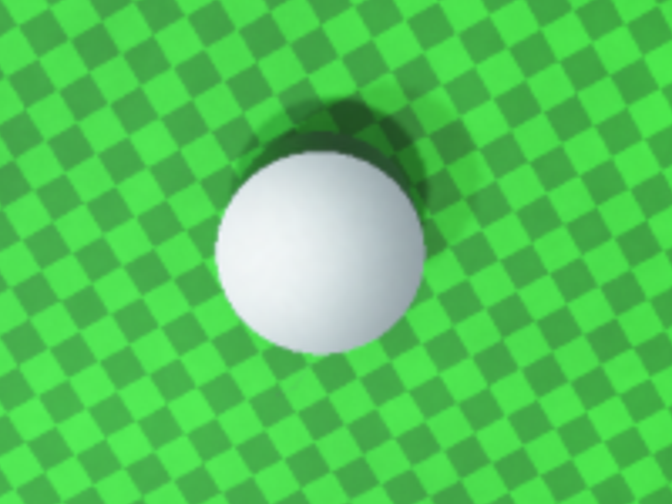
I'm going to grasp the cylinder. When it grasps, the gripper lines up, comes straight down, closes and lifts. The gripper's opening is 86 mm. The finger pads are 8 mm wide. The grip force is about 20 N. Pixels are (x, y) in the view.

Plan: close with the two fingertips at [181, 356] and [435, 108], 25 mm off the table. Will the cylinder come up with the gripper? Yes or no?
Yes
